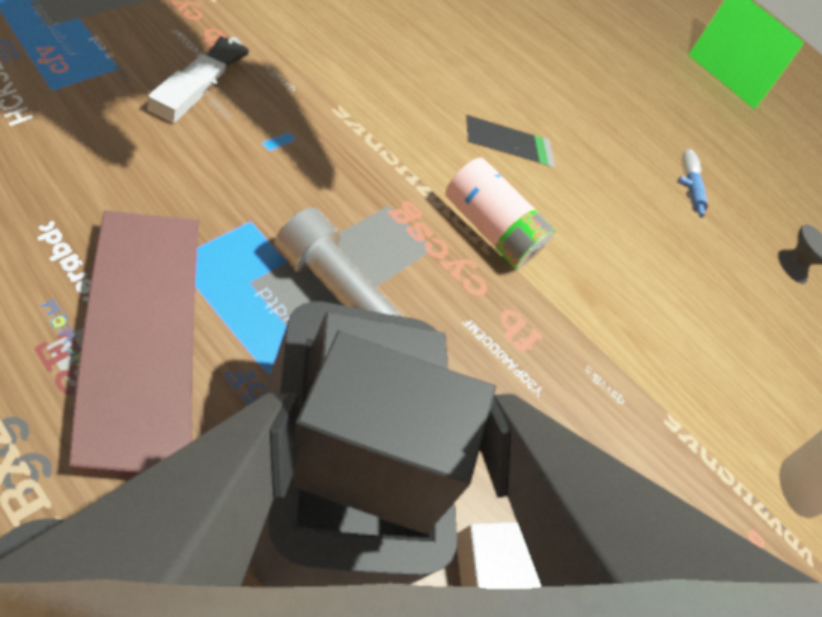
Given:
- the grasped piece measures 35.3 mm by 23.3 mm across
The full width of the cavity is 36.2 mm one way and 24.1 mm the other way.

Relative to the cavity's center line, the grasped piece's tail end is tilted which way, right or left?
left
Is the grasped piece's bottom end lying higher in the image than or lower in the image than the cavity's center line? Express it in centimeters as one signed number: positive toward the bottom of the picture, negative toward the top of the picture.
-0.09
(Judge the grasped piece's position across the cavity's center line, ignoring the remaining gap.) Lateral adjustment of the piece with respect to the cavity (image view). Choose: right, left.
Right
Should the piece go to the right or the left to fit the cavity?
It should go to the right.
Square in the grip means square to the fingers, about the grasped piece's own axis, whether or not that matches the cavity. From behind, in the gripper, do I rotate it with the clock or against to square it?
against
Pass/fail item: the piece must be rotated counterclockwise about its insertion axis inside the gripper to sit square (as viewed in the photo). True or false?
True
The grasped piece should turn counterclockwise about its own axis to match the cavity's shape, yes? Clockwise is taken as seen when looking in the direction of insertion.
yes
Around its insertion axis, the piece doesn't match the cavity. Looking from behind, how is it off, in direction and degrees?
Clockwise by 18°
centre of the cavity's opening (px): [366, 490]
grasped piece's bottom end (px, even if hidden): [372, 470]
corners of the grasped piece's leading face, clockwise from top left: [324, 410], [448, 454], [425, 531], [292, 484]
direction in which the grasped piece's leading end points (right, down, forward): [-0.16, 0.68, 0.71]
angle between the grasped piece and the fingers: 44 degrees
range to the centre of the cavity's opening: 17.8 cm
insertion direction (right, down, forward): [-0.30, 0.66, 0.69]
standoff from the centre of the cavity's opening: 1.36 cm
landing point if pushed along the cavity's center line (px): [358, 486]
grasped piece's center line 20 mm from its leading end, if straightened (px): [398, 442]
